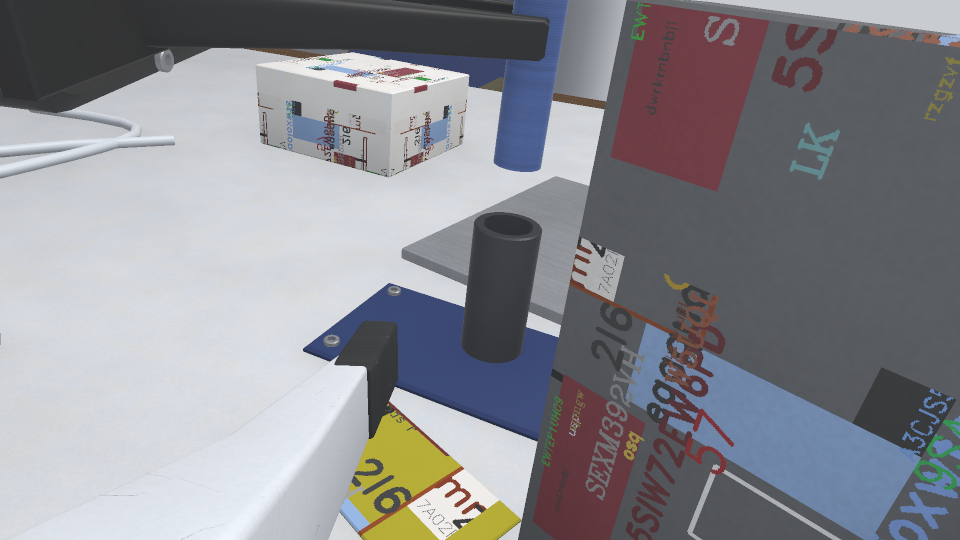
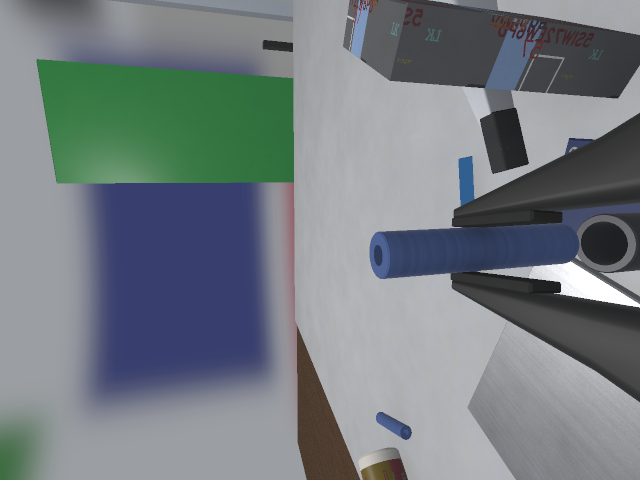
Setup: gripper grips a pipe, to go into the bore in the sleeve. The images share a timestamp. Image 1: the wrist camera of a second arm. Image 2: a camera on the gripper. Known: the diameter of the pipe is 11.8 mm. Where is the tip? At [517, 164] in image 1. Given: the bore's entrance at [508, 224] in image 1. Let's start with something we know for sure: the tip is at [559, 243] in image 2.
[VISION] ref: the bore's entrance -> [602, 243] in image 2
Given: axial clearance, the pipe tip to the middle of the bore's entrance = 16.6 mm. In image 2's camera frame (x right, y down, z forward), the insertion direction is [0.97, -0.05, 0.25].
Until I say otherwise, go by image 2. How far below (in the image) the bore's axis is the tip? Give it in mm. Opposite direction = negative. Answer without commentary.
-0.8

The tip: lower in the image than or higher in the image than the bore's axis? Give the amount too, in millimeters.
higher, 0.8 mm

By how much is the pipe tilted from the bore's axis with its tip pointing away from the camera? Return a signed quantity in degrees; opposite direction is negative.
0

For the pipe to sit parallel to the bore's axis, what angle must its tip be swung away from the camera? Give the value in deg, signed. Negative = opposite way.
0

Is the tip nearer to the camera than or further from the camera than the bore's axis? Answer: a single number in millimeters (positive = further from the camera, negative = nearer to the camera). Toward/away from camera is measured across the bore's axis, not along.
0.0
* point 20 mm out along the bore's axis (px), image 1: [518, 149]
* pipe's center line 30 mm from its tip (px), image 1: [536, 34]
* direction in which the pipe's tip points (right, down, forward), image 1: [-0.11, 0.88, 0.46]
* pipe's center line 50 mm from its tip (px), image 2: [402, 253]
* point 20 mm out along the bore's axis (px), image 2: [550, 246]
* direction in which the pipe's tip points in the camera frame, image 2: [0.97, -0.05, 0.24]
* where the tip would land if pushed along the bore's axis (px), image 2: [602, 240]
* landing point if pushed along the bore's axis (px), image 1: [508, 226]
